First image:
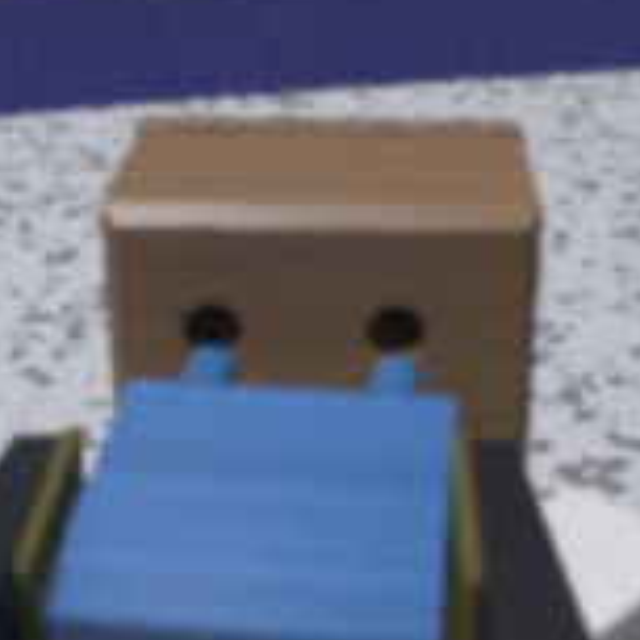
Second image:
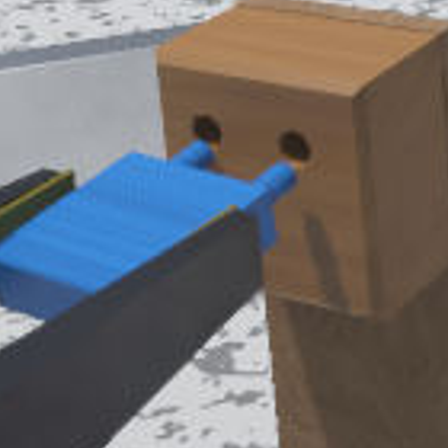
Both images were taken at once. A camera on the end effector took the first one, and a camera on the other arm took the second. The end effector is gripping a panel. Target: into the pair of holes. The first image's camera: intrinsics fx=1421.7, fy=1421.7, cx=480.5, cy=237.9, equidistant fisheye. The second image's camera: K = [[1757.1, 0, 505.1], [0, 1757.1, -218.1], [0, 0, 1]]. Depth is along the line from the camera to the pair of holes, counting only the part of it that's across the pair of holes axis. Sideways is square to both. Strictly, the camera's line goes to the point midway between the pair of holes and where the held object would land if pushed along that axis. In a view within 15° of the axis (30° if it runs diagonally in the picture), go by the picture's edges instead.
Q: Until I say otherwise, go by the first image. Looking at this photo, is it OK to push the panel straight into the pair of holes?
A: Not yet. Tilt the panel's tail end 4 degrees right and 7 degrees toward the camera, pivoting on its tip. Shift the panel 2.7 mm toward the camera. Then push it straight in.
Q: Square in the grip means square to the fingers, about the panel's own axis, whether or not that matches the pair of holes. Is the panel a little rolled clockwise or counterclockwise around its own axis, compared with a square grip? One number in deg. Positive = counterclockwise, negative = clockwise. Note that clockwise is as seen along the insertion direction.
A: 0
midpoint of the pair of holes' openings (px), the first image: [304, 333]
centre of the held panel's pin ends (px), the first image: [305, 368]
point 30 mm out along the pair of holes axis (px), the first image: [284, 519]
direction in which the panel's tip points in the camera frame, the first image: [0.02, -0.47, 0.88]
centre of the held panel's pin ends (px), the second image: [246, 161]
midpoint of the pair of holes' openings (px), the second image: [249, 140]
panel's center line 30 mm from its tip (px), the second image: [99, 272]
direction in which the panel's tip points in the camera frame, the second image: [0.54, -0.33, 0.77]
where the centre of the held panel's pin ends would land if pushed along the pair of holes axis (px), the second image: [251, 158]
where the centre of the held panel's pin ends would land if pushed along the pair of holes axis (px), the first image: [306, 362]
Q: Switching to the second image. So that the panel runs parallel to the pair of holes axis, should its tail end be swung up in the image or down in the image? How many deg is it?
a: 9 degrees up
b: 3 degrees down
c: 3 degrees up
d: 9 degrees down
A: c
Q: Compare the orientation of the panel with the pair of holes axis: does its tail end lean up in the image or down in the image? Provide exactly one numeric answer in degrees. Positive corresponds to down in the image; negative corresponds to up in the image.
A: 3
